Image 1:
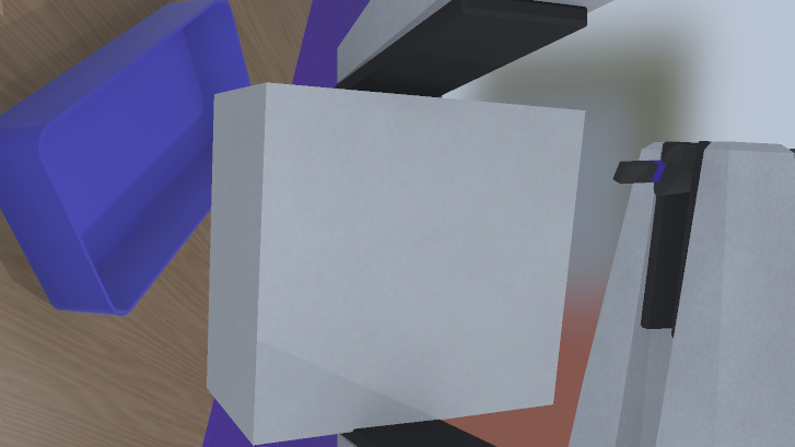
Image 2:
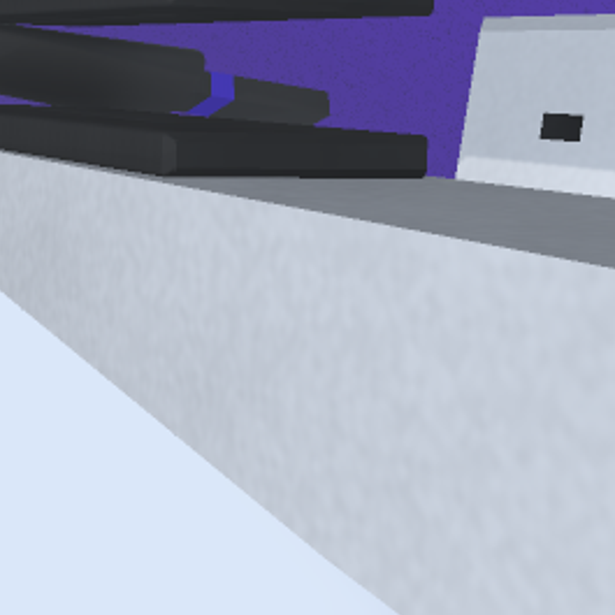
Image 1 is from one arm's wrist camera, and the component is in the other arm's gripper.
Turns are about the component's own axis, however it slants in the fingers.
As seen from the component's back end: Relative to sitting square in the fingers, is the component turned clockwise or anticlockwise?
Anticlockwise

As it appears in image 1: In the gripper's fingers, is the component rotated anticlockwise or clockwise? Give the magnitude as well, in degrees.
22° clockwise
